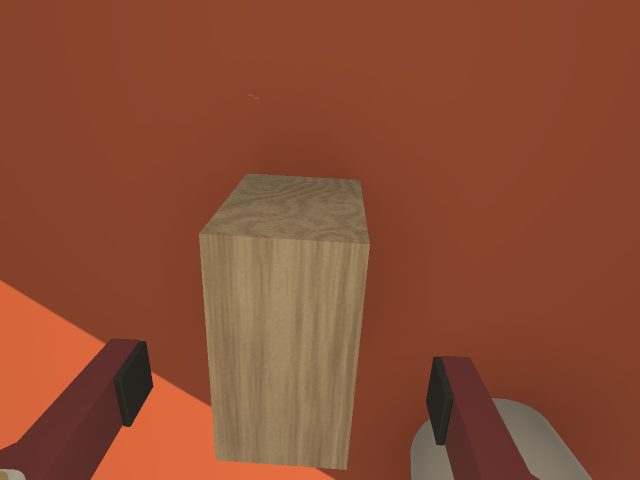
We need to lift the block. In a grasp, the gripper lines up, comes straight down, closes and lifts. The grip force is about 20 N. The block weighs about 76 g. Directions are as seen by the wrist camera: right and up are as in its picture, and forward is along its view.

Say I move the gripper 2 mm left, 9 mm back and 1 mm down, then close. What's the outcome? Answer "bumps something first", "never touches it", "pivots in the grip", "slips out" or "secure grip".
never touches it
